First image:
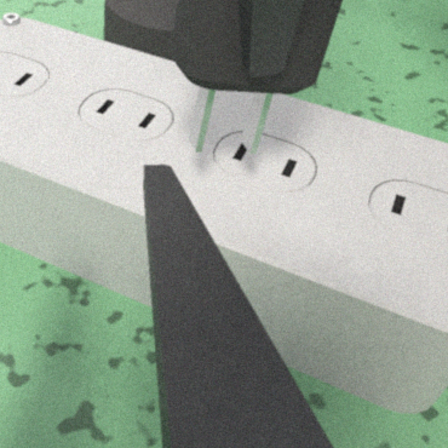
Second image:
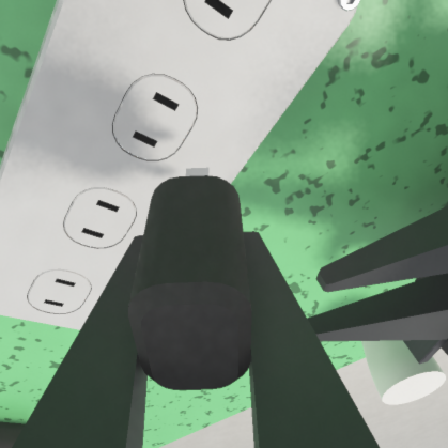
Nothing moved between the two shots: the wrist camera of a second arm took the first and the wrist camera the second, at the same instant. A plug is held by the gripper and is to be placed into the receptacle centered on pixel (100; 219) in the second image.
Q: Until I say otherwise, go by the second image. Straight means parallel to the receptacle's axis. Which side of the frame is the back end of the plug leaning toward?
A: Left
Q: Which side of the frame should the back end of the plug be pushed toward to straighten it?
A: Right
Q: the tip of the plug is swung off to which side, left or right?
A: right
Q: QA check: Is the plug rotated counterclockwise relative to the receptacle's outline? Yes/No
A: Yes
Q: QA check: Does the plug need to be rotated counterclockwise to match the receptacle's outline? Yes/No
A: No
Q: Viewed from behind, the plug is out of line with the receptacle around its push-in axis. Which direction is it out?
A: Counterclockwise
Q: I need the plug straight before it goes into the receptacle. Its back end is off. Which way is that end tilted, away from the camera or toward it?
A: Toward the camera.
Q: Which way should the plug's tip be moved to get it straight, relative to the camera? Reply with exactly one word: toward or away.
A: toward
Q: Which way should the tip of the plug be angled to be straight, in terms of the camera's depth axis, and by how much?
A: Toward the camera, 5.9°
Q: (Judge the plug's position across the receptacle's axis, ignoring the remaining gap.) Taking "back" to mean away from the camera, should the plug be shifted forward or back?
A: back
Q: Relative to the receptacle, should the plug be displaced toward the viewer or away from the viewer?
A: Away from the viewer
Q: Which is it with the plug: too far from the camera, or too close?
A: Too close to the camera, 18.3 mm.
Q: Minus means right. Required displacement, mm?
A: 31.2 mm
